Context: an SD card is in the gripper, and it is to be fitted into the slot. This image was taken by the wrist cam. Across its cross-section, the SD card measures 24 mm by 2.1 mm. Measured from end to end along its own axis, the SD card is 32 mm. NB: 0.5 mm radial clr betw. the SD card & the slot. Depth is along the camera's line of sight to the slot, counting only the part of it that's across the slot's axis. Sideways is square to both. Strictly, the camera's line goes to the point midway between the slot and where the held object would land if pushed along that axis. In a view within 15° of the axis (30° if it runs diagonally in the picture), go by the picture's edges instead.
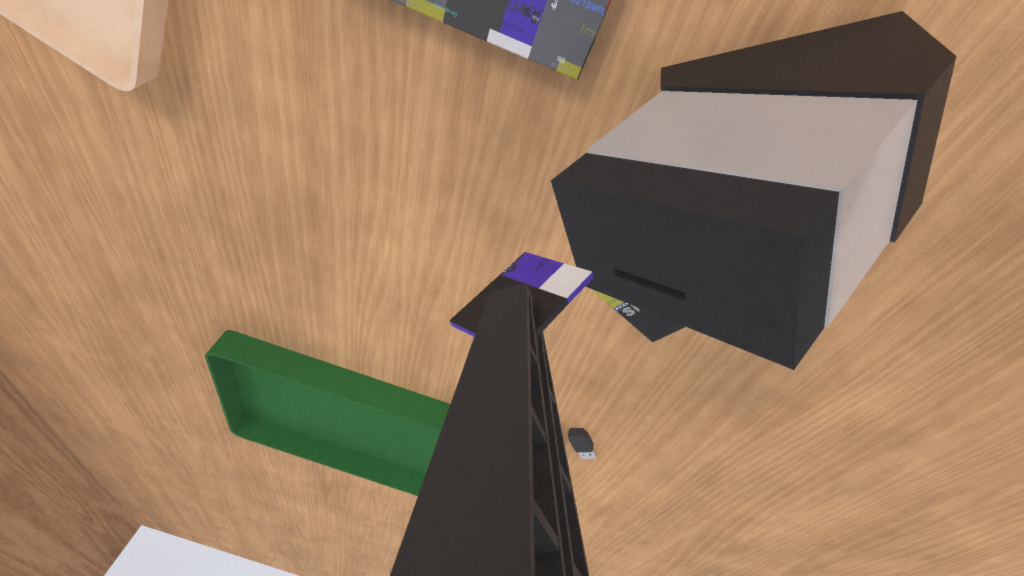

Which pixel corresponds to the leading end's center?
(557, 263)
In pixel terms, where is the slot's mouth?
(647, 283)
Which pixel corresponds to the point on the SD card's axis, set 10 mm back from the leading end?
(535, 285)
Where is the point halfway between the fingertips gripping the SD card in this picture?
(516, 305)
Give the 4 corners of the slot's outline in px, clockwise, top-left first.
(613, 267), (684, 292), (685, 301), (615, 275)
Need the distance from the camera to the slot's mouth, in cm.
15.3 cm
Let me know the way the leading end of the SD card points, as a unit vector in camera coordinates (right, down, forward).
[0.64, -0.61, 0.47]
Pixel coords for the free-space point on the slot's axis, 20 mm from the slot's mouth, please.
(605, 326)
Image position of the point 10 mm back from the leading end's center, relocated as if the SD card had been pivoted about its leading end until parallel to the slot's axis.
(533, 285)
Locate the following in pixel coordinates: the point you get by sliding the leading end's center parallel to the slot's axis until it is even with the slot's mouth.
(601, 225)
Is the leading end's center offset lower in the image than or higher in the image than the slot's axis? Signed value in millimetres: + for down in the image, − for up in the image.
-21.9
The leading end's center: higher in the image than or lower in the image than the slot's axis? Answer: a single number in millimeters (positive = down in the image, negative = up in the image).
-21.9
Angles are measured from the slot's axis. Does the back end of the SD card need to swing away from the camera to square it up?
Yes
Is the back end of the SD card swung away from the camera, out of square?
No
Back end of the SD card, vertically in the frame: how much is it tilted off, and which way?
3°, down
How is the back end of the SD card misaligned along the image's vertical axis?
Tilted down
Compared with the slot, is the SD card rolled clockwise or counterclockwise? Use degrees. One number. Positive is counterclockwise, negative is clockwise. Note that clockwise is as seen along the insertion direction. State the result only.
-2
